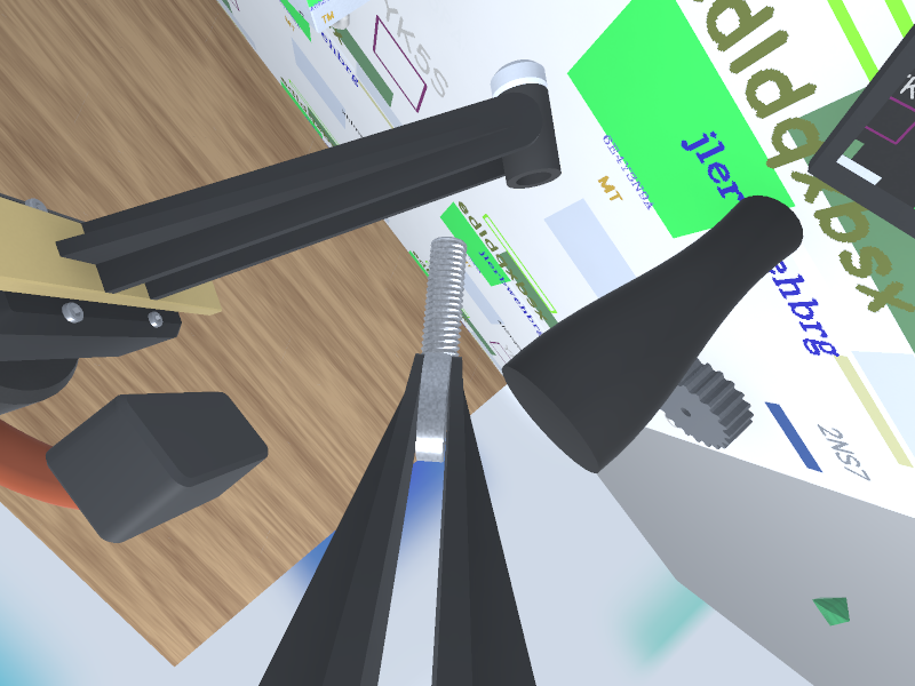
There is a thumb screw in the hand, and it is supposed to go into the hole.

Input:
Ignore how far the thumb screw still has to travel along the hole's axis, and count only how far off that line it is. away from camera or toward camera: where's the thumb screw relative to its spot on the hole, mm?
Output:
toward camera, 13.1 mm
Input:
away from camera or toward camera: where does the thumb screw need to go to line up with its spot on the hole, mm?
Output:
away from camera, 13.1 mm
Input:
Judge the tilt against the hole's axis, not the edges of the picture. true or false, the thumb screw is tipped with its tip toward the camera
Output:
false
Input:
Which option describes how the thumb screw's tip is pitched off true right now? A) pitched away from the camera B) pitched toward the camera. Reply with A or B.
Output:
A
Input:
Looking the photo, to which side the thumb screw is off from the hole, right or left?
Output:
Left
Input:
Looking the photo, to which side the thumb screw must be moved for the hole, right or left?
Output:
Right
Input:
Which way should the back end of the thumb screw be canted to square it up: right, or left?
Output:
It should be canted right.
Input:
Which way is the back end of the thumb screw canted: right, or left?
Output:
It's canted left.
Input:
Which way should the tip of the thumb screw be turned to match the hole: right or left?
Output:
Left
